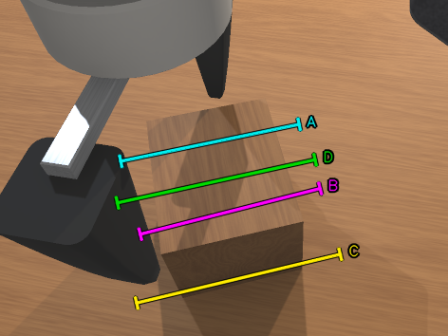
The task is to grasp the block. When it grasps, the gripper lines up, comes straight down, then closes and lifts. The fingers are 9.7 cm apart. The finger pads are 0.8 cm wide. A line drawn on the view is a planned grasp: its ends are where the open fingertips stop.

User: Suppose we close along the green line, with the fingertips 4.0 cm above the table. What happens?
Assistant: It's held firmly, and lifts cleanly.
